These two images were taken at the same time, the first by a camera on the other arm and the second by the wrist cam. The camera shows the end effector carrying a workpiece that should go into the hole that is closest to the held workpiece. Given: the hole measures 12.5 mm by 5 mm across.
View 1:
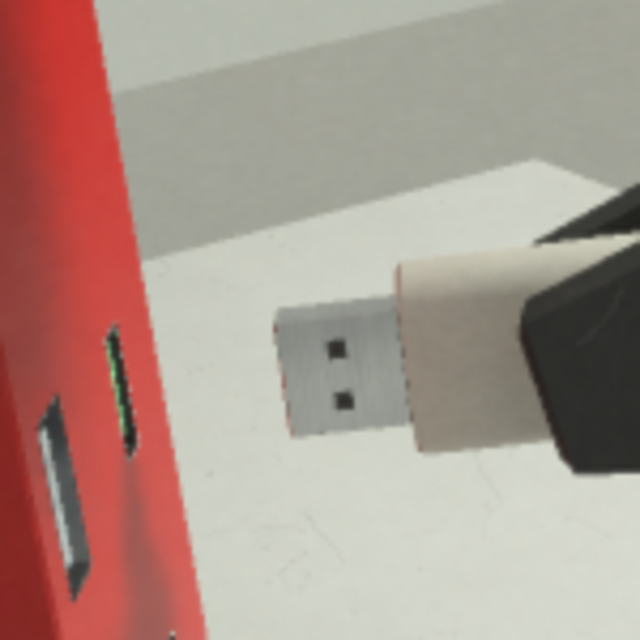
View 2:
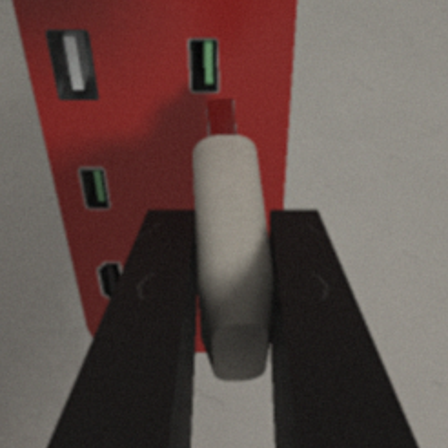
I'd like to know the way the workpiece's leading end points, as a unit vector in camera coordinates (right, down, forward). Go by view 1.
[-0.99, 0.11, 0.12]
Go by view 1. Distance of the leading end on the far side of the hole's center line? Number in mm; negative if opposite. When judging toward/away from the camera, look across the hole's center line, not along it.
3
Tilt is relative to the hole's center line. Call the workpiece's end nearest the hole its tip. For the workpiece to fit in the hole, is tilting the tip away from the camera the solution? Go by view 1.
Yes
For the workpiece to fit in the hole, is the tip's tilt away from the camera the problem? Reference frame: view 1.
No
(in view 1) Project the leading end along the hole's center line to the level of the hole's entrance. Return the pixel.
(129, 387)
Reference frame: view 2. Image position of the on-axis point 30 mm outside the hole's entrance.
(197, 184)
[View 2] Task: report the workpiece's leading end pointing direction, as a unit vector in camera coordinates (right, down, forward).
[-0.07, -0.61, 0.79]
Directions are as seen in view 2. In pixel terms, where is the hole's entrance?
(203, 66)
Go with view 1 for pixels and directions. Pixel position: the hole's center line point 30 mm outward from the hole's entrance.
(430, 363)
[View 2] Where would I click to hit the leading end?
(220, 124)
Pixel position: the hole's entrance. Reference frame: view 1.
(121, 392)
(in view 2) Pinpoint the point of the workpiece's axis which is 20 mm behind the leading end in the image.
(228, 214)
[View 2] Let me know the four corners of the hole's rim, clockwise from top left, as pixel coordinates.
(189, 39), (216, 39), (217, 92), (191, 92)
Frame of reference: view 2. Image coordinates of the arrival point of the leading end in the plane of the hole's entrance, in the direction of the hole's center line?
(221, 70)
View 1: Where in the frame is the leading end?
(282, 373)
